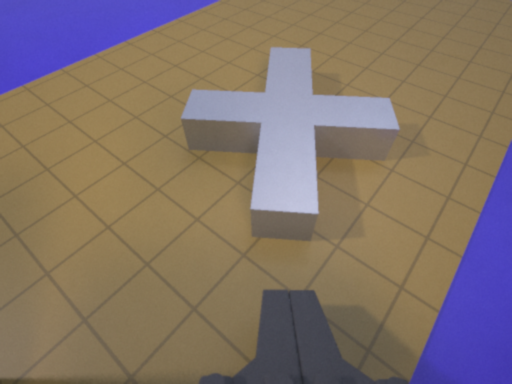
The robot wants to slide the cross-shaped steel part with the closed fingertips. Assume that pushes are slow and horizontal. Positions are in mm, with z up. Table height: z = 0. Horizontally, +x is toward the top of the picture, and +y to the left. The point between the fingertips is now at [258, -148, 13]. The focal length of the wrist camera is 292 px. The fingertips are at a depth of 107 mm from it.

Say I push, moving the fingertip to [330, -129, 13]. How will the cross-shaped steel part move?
It slides, and turns clockwise by about 10° (seen from above).

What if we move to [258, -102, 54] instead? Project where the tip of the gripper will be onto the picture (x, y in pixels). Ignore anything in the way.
[120, 264]

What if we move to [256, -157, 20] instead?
[316, 311]
